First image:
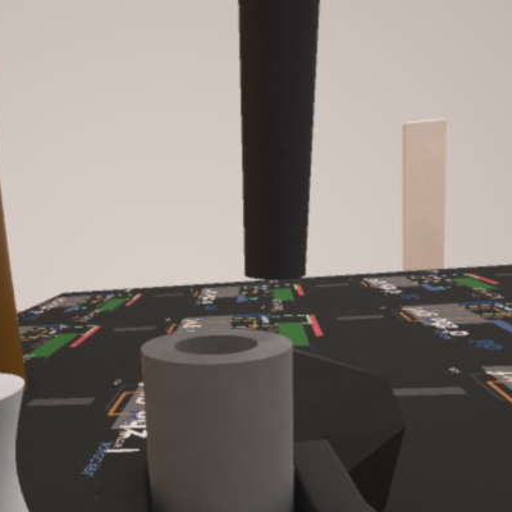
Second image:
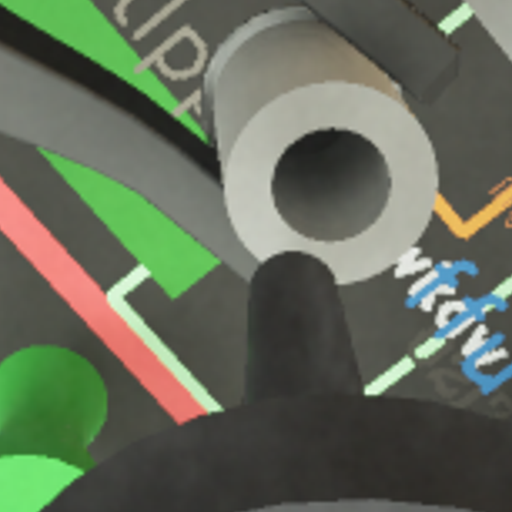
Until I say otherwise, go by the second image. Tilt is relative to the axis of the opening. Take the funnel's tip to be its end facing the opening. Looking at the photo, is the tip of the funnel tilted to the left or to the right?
To the right.
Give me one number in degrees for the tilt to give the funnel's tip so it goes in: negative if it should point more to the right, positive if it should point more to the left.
+3°
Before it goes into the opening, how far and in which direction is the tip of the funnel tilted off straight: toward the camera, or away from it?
2° away from the camera
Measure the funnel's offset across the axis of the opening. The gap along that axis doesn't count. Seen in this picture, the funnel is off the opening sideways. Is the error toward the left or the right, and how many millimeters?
Toward the left, 6.3 mm
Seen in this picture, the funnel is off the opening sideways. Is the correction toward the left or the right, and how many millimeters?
Toward the right, 6.3 mm
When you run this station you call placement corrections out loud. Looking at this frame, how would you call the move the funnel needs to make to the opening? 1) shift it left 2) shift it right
2
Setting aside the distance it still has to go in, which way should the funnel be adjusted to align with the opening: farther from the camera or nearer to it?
Nearer
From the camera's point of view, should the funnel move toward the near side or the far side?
Toward the near side.
